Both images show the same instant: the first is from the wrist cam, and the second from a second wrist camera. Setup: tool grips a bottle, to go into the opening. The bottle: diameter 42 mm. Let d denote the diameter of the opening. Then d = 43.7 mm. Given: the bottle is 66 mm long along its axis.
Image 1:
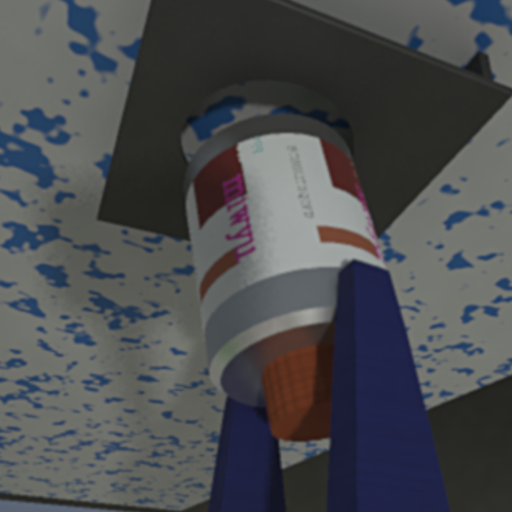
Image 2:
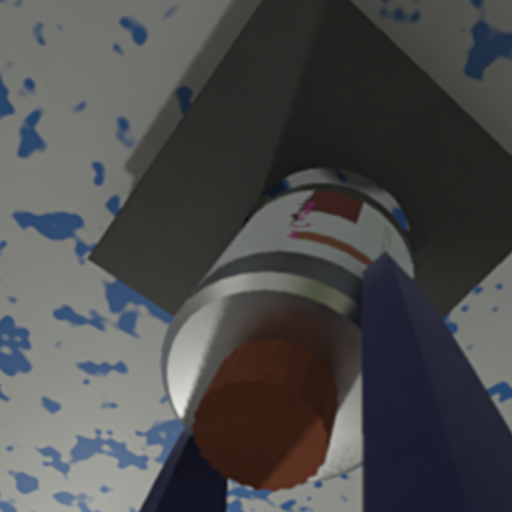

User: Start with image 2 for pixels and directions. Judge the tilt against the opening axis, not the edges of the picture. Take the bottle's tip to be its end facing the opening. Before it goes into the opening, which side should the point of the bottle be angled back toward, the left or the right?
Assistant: It should be angled back toward the left.

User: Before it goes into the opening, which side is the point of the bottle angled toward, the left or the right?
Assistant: It's angled toward the right.

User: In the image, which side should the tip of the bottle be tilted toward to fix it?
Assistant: Left
